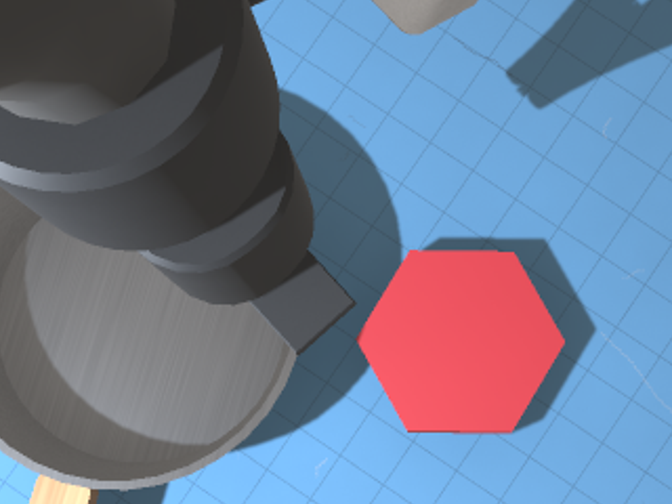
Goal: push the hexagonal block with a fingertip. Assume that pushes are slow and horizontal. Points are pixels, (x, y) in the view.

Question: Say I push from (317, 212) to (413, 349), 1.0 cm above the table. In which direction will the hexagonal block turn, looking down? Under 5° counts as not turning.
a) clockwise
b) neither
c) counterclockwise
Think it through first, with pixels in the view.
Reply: In the view, it goes mostly down.
The center of mass is at (460, 342).
The push's line passes left of the center of mass.
Pushing down, left of the center of mass, turns it counterclockwise.
Answer: c
